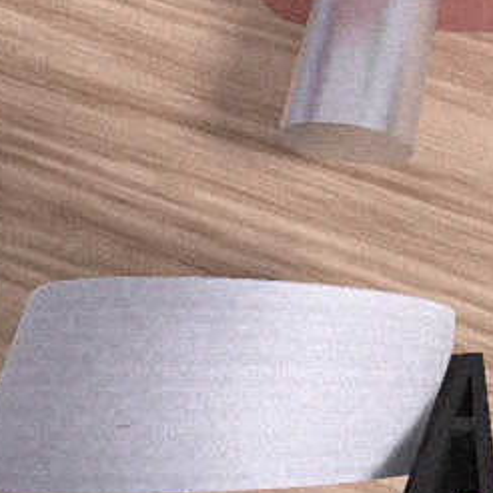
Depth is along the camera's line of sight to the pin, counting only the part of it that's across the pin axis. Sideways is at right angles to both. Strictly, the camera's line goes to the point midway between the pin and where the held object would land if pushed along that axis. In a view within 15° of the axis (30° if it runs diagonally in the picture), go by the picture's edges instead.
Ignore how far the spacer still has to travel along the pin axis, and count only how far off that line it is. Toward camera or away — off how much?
14.6 mm toward the camera.

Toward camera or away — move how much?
14.6 mm away from the camera.

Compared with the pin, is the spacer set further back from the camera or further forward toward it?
Further forward

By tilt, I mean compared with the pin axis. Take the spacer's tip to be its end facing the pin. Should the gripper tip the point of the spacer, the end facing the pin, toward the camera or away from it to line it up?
Toward the camera

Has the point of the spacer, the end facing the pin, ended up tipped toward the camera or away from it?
Away from it

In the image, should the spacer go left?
No

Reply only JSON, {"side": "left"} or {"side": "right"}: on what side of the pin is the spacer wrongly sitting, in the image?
{"side": "left"}

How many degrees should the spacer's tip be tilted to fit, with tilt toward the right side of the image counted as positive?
2°

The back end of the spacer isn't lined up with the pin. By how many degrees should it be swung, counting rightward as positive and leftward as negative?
-2°
